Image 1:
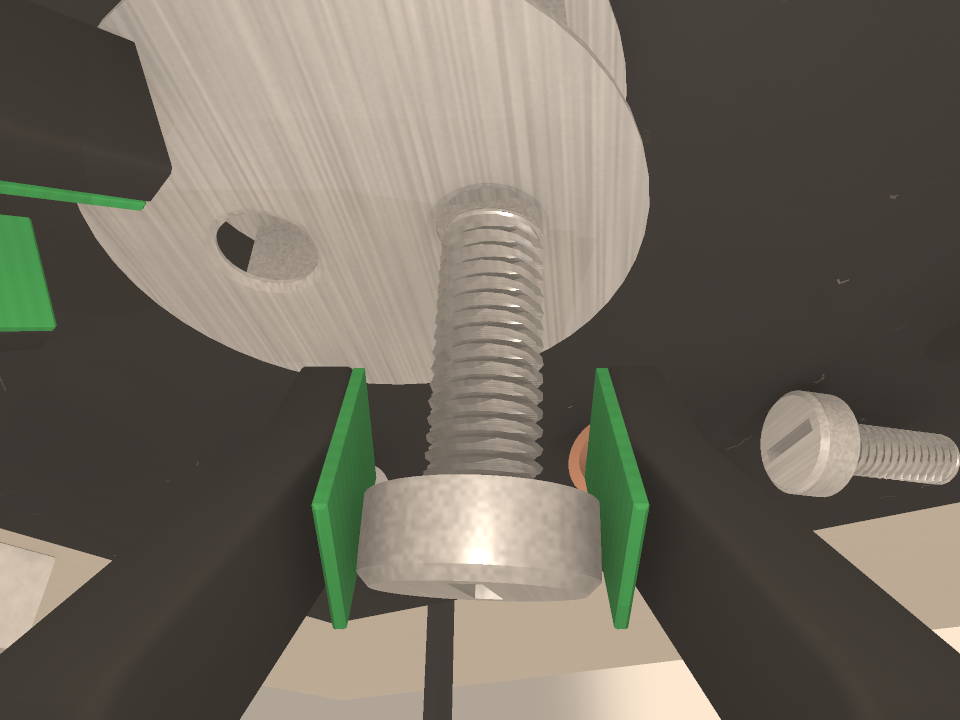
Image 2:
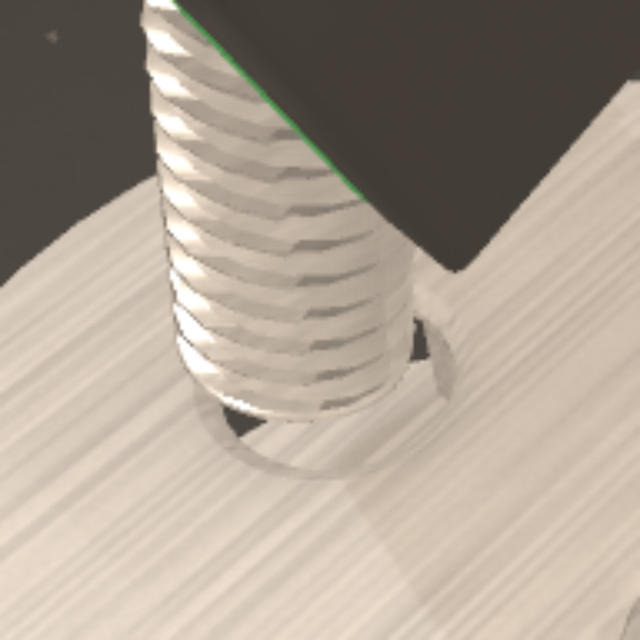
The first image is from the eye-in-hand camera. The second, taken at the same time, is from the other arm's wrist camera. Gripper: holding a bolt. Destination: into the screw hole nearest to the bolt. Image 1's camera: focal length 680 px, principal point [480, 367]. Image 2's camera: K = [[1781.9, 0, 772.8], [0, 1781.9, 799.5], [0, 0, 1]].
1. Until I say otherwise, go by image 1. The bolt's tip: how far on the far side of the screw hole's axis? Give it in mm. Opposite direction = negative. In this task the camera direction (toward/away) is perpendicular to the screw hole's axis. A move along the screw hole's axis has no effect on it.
-2.5
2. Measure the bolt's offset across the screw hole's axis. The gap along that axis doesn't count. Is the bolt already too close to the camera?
Yes
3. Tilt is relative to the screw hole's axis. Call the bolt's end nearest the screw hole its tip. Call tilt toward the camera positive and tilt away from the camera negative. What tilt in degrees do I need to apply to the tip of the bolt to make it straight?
-11°
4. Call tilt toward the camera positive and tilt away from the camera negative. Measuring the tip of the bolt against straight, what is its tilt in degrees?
+11°
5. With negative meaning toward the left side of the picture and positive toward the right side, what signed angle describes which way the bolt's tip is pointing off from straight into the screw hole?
+3°
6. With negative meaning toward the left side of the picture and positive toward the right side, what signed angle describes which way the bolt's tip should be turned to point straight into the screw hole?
-3°
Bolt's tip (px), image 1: [492, 236]
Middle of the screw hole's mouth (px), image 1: [487, 231]
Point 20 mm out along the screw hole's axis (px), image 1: [488, 310]
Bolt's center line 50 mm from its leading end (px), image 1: [482, 494]
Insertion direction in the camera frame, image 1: [0.00, -0.83, 0.56]
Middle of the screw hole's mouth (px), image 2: [335, 371]
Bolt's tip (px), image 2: [295, 348]
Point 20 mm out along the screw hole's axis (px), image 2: [284, 190]
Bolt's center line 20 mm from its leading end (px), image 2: [288, 145]
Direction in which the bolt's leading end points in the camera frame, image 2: [-0.18, 0.58, 0.80]
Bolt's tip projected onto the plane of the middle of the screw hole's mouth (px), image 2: [305, 380]
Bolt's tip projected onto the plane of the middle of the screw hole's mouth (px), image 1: [492, 221]
